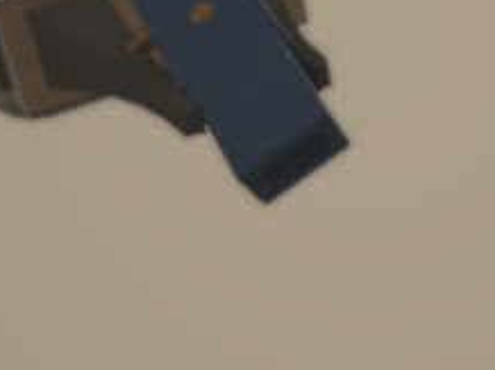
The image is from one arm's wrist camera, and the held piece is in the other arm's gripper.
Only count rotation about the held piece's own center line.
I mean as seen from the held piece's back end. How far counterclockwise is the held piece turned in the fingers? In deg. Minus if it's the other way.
-25.4
